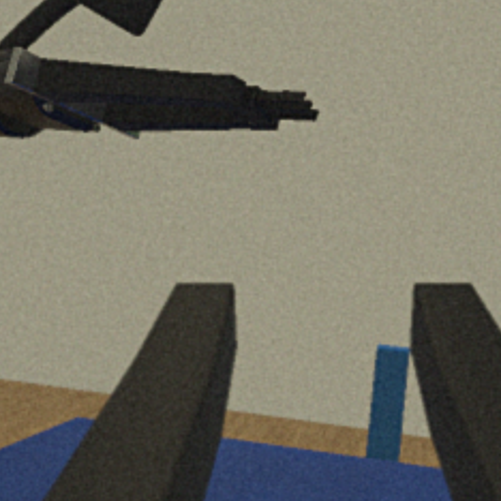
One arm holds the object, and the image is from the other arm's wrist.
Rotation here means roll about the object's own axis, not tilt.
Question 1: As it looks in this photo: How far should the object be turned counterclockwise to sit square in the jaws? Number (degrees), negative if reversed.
15
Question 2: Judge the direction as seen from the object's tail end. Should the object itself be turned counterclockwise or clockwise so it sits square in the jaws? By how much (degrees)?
15° clockwise
